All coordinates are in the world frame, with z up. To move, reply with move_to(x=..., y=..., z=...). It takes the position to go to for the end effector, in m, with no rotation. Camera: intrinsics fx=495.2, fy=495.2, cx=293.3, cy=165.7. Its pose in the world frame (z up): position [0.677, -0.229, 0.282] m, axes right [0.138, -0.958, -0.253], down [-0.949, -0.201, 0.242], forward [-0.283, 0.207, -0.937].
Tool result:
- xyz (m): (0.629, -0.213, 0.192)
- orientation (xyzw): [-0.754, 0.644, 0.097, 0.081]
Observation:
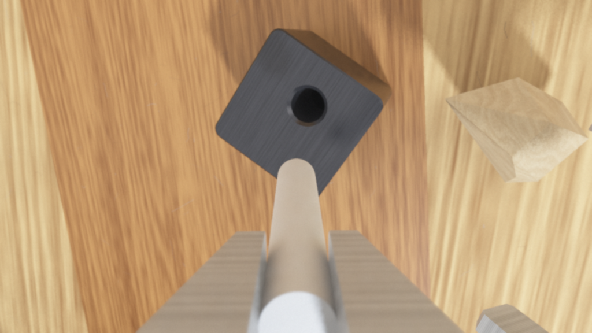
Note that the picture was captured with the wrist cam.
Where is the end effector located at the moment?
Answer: (0.629, -0.213, 0.192)
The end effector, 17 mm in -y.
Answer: move_to(x=0.629, y=-0.230, z=0.192)
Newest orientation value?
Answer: [-0.754, 0.644, 0.097, 0.081]
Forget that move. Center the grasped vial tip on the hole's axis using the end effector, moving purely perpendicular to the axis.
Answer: move_to(x=0.646, y=-0.204, z=0.192)
